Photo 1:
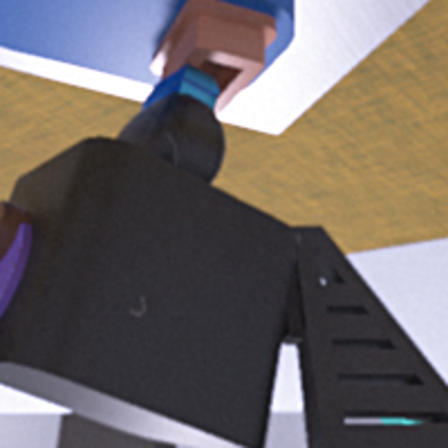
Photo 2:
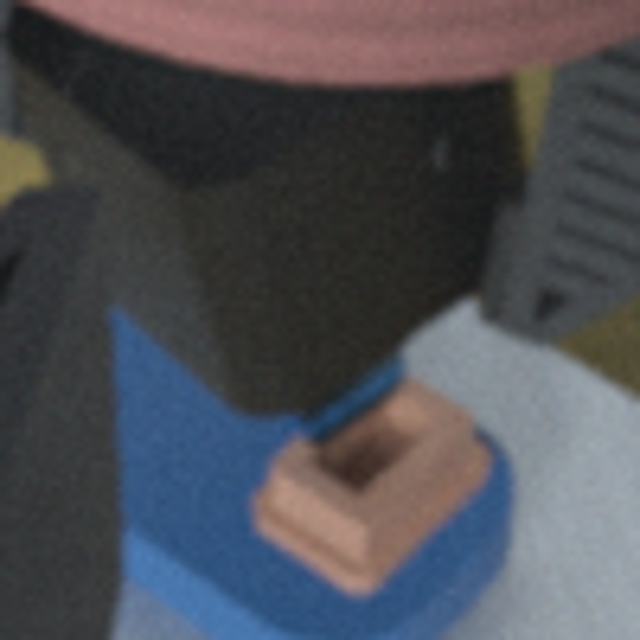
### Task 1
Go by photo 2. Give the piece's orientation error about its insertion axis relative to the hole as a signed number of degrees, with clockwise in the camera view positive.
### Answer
12°

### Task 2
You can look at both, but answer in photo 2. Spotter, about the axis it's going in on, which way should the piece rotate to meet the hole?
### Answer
Counterclockwise

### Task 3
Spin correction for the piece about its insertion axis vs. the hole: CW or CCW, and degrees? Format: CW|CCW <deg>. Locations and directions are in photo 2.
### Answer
CCW 12

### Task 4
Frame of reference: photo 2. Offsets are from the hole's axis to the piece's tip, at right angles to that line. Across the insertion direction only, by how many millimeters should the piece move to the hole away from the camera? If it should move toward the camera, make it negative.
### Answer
-3.4 mm

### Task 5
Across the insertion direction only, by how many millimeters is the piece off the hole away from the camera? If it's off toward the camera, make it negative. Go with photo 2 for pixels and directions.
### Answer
+3.4 mm

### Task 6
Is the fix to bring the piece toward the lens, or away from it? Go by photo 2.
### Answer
Toward the lens, 3.4 mm.

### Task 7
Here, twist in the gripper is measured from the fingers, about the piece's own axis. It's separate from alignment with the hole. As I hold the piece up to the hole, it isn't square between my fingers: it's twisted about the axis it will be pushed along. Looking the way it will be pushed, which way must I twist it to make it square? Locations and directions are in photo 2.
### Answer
Counterclockwise

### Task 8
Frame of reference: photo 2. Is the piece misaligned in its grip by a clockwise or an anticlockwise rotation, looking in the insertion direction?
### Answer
Clockwise

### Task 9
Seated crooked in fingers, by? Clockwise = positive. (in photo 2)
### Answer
+29°

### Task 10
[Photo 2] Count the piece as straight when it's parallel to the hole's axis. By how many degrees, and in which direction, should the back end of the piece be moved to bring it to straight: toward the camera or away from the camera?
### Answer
2°, toward the camera

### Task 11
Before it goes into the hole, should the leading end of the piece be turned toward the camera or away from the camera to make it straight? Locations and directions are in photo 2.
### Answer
away

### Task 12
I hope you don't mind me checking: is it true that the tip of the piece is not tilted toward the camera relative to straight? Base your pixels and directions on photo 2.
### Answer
No

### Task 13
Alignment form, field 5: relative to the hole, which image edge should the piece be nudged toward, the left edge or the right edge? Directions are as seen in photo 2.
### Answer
Right edge

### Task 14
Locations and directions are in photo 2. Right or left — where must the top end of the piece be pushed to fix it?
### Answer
It must be pushed to the right.

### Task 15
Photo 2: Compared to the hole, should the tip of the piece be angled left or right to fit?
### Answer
Left.
